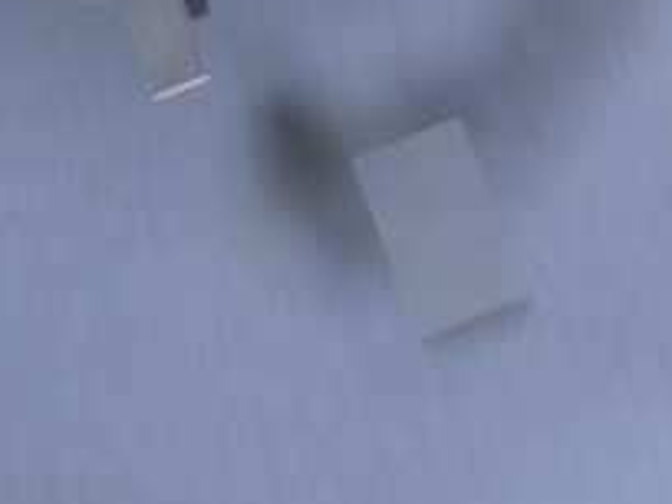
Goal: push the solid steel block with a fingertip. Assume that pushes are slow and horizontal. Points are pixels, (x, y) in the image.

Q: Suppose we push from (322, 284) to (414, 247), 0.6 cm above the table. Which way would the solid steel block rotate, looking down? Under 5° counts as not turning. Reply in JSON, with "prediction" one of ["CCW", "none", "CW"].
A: {"prediction": "none"}
